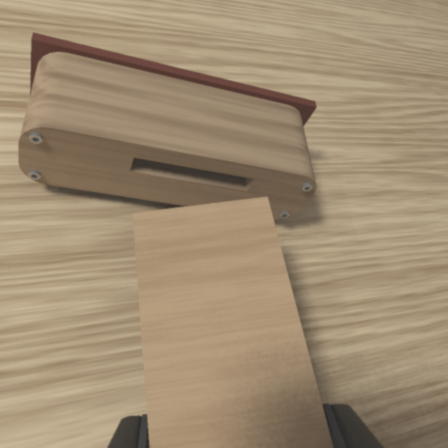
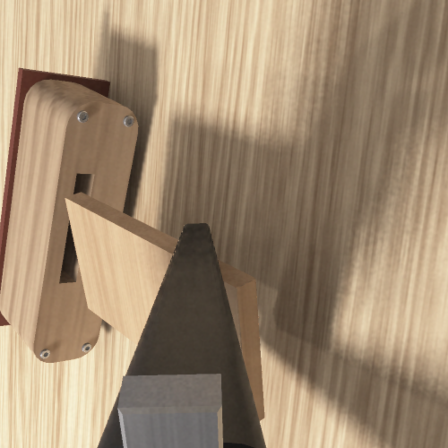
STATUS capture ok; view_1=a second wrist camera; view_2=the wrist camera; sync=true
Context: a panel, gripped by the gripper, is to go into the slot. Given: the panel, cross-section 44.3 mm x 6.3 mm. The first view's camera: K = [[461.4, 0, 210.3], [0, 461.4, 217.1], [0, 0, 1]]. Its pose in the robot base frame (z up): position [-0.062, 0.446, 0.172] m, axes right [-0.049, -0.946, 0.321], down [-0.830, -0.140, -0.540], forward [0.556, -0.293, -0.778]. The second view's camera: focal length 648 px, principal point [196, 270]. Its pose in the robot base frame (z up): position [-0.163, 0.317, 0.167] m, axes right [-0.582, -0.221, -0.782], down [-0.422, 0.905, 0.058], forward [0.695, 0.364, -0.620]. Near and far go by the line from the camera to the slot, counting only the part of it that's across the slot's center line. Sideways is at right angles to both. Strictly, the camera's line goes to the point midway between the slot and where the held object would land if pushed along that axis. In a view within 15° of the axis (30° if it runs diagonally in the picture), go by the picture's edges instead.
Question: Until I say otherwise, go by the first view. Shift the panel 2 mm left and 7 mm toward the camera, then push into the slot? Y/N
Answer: No. That move goes the wrong way. Swing the panel's rear end 5.8 degrees left and 2.1 degrees toward the camera, pivoting on its tip. Twist it 18.6 degrees clockwise, as seen from its rear end. Move the panel 2 mm left and 7 mm away from the camera. Then guide it straight in.
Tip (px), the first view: [200, 209]
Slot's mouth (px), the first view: [193, 175]
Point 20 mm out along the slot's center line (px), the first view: [195, 220]
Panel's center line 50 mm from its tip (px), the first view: [226, 361]
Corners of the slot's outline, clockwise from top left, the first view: [133, 157], [254, 179], [246, 190], [129, 171]
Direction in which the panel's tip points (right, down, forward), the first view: [-0.15, -0.84, 0.52]
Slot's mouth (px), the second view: [76, 230]
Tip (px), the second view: [84, 252]
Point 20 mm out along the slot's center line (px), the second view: [101, 250]
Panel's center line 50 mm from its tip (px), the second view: [163, 301]
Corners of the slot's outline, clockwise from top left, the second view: [76, 173], [94, 174], [76, 282], [59, 283]
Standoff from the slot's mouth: 20 mm
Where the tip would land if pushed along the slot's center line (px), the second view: [60, 230]
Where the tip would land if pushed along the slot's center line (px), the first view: [198, 163]
